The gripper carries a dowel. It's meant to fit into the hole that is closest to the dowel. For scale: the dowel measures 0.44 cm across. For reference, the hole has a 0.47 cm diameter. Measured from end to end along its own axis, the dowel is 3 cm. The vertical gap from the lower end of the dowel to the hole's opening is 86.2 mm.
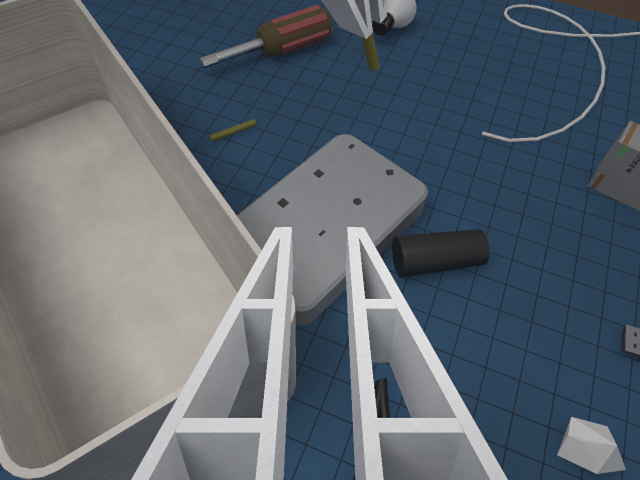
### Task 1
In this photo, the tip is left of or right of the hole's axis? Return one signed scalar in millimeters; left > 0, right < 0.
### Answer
1.3

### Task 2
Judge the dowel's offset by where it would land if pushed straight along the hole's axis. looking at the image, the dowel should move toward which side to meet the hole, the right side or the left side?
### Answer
the right side

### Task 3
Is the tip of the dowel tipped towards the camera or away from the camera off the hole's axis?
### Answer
away

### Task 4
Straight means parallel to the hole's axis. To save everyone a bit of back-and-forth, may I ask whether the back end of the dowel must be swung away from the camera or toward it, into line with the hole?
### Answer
Away

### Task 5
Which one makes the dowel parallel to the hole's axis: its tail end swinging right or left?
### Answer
right

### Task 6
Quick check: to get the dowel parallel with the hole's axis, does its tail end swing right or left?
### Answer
right

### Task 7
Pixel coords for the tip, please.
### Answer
[373, 66]

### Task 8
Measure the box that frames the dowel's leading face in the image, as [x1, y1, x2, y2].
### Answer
[368, 61, 379, 70]

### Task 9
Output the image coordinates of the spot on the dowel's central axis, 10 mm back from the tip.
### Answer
[369, 48]

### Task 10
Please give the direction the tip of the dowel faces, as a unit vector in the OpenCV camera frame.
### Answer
[0.24, 0.41, 0.88]

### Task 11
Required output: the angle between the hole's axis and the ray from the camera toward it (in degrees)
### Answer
37.6

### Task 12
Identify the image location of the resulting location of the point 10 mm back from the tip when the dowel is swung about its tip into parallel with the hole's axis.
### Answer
[376, 44]
